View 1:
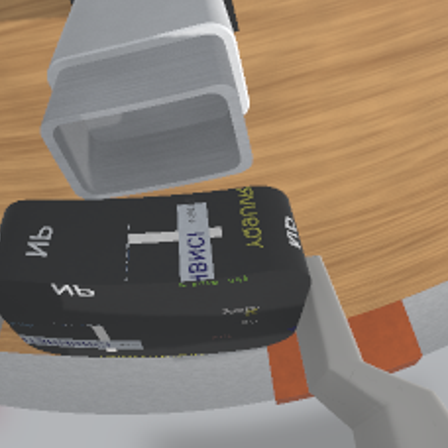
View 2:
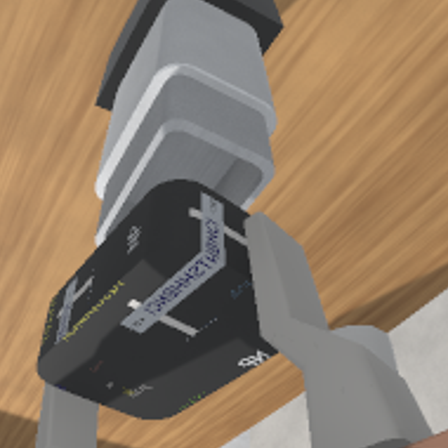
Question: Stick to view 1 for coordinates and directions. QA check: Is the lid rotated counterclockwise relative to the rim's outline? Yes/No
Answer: No
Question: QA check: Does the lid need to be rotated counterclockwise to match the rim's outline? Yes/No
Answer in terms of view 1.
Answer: Yes
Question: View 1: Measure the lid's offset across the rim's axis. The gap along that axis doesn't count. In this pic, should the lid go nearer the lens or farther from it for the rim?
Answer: Nearer
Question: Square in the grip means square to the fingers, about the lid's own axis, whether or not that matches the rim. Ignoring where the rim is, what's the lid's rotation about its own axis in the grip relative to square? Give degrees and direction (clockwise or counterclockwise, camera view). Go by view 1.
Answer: 8° counterclockwise
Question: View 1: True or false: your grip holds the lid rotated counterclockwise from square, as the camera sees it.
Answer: True
